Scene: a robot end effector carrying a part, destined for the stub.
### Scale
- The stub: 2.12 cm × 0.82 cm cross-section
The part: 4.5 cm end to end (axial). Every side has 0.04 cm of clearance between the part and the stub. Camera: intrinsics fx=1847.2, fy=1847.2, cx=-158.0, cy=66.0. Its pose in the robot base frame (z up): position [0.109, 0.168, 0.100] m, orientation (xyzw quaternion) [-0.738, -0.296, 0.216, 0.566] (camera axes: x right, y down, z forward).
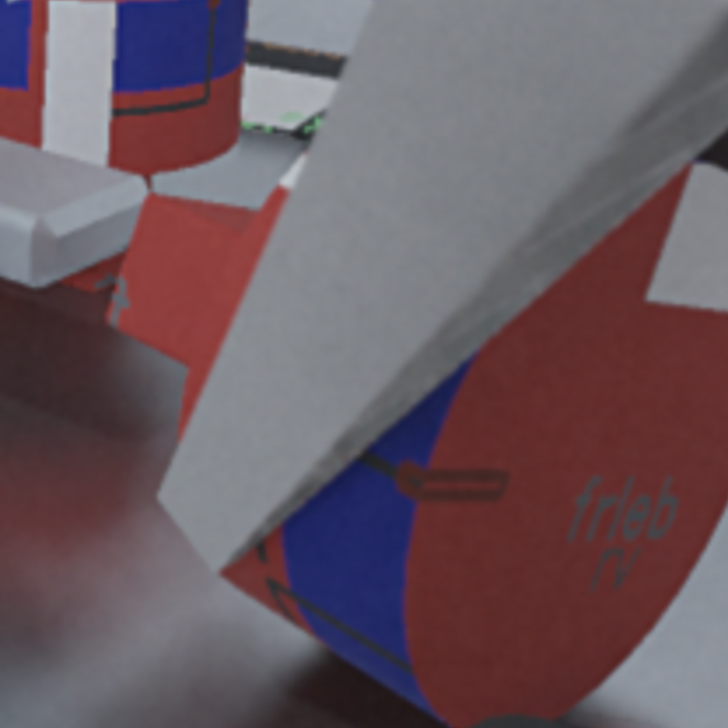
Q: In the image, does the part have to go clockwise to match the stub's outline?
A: No.
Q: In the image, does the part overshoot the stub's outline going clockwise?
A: Yes.
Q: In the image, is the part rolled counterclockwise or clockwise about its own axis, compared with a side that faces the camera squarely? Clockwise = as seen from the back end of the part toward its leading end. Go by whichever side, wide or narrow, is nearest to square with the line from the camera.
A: Counterclockwise
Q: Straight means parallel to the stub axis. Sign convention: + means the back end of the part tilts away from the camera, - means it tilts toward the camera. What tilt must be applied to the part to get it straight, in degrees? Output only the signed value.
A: +9
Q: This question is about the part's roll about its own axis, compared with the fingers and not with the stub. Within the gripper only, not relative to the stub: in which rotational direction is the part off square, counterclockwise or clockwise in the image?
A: Clockwise
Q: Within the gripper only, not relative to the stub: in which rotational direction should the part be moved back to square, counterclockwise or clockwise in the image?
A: Counterclockwise
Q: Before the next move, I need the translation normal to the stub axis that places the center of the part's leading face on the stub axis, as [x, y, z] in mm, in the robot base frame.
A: [0.0, 0.0, 0.0]
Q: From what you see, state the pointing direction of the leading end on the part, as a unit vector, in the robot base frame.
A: [-0.98, 0.18, 0.05]
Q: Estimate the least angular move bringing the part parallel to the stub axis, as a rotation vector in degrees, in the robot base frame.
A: [0, -3, 11]
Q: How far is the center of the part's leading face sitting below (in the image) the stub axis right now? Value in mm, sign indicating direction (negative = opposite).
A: 0
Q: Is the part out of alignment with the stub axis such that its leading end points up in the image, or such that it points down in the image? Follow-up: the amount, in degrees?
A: 7° up
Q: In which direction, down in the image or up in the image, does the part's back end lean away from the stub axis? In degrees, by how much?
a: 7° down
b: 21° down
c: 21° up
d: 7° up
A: a
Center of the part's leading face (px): x=209, y=267
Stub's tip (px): x=104, y=235
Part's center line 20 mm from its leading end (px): x=365, y=341
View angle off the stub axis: 58°
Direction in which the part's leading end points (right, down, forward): [-0.59, -0.27, 0.76]
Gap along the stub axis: 13 mm
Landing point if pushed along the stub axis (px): x=104, y=235
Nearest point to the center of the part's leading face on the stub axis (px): x=209, y=267
